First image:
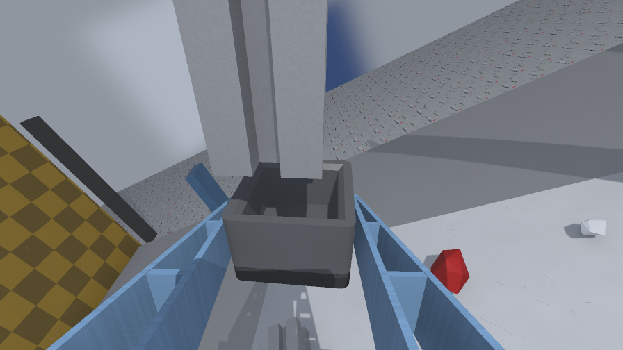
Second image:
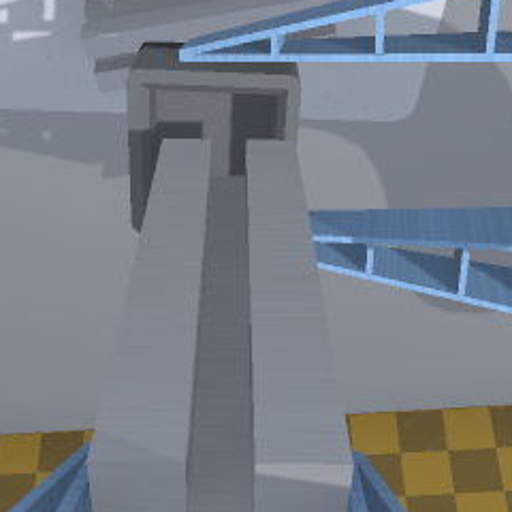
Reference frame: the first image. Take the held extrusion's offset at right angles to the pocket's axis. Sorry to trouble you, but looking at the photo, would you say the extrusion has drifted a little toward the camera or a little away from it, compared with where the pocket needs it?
toward
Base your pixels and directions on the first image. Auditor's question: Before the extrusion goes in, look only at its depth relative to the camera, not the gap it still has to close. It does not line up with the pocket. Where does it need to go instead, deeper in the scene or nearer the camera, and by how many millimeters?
Deeper in the scene, 3.4 mm
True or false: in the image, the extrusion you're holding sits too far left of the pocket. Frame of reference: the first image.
True
